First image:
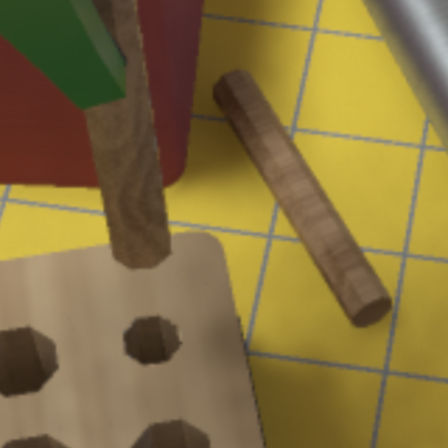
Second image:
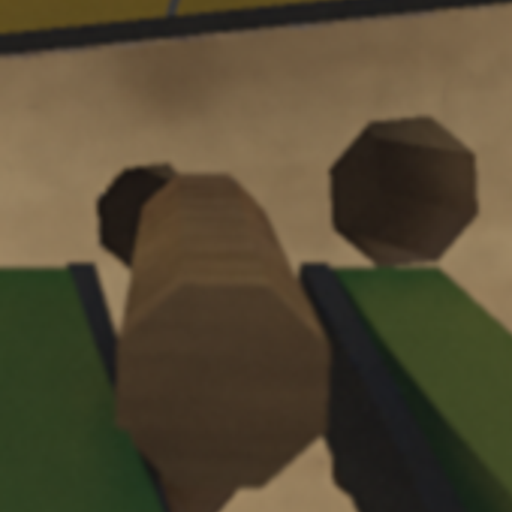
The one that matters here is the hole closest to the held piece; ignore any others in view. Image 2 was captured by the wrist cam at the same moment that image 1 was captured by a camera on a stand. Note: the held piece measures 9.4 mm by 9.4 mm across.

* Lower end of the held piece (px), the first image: [142, 247]
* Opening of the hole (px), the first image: [151, 339]
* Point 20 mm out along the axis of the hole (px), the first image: [139, 277]
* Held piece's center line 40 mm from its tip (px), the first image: [108, 48]
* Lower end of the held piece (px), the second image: [202, 232]
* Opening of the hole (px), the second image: [150, 217]
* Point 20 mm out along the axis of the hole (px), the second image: [190, 238]
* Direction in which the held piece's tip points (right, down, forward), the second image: [0.18, -0.17, 0.97]
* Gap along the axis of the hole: 28 mm
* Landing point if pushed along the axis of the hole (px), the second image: [144, 204]
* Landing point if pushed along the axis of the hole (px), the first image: [158, 336]
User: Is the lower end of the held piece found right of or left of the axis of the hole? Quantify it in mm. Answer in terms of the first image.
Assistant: Right, 1 mm
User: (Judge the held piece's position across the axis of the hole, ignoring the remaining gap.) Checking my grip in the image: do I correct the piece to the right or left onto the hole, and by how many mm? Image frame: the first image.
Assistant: Left, 1 mm
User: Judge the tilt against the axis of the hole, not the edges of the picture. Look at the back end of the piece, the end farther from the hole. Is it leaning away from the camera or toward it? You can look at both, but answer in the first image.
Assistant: Away
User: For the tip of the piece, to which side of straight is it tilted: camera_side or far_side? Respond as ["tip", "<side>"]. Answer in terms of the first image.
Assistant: ["tip", "camera_side"]
